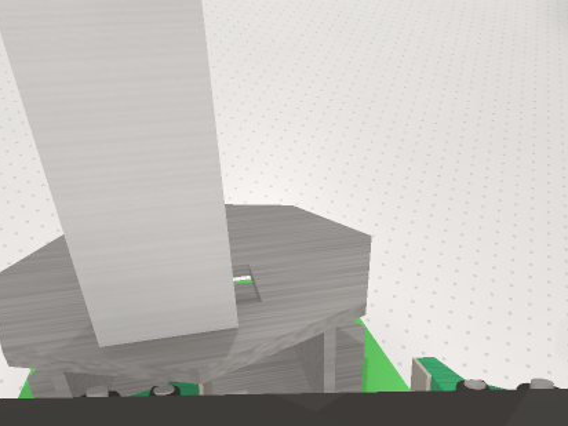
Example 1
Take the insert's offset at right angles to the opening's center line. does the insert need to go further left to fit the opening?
no

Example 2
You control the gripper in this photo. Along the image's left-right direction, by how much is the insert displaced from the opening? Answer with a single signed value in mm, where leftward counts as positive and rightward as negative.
+6.9 mm

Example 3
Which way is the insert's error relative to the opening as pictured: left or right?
Left

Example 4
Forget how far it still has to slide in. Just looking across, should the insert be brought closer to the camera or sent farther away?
farther away
